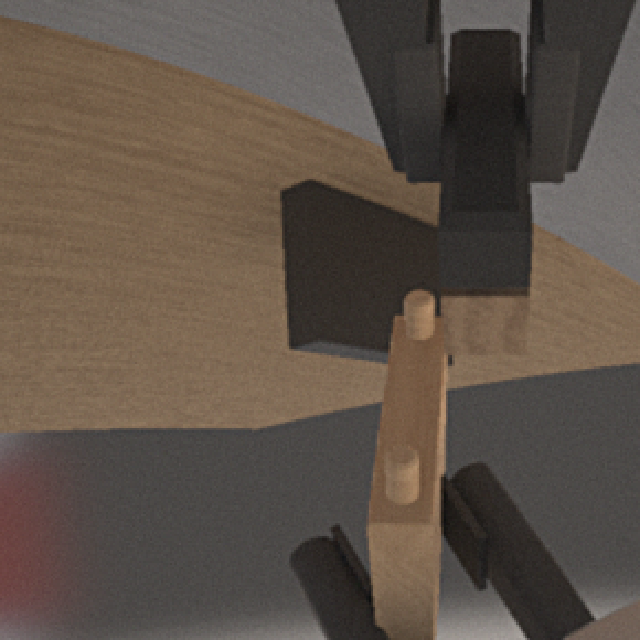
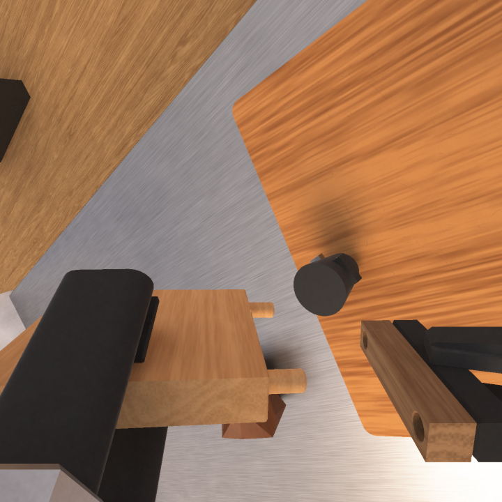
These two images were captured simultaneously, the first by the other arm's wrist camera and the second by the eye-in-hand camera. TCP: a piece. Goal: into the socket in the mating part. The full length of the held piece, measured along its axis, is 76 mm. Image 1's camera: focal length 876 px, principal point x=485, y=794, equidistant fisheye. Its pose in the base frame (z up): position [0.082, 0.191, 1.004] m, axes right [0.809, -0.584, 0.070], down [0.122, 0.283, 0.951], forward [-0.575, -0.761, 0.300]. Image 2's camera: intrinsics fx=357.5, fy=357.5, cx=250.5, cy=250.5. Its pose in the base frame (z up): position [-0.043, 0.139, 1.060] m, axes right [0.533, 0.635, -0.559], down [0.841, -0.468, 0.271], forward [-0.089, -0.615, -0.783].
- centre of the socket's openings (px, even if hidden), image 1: x=485, y=228
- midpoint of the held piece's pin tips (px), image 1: x=411, y=367
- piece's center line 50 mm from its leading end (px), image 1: x=414, y=533
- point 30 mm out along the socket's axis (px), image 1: x=485, y=354
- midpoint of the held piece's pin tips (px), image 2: x=285, y=337
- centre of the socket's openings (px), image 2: x=385, y=374
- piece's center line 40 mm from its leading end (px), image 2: x=156, y=340
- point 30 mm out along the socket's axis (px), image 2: x=293, y=375
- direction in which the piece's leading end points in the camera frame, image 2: [0.99, 0.01, 0.11]
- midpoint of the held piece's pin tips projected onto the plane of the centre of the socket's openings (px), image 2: x=389, y=336
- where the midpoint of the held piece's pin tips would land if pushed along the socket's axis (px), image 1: x=397, y=232
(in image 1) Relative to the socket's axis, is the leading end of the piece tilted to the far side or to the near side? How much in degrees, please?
far side, 7 degrees
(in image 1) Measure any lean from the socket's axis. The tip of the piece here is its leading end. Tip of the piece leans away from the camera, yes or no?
Yes
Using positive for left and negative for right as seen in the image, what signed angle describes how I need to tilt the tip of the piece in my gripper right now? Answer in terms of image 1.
3°
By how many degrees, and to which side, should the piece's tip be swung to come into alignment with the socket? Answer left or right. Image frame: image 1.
3 degrees, left
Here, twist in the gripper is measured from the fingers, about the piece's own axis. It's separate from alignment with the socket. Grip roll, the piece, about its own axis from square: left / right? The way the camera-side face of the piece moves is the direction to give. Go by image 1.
left
